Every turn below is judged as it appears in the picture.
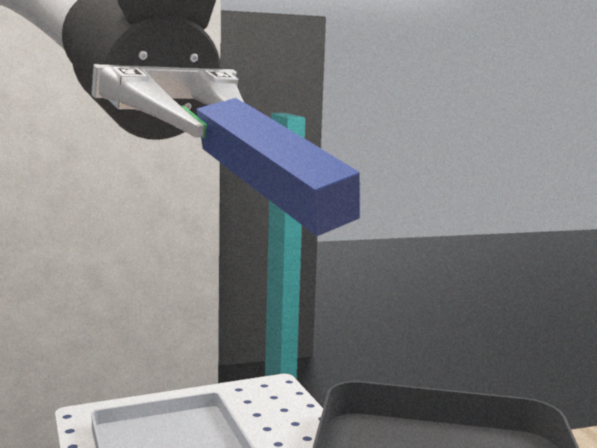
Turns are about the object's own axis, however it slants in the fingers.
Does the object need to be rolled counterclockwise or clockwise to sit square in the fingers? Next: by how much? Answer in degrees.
clockwise, 15.6°
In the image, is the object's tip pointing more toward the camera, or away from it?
toward
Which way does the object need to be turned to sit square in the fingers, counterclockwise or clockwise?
clockwise
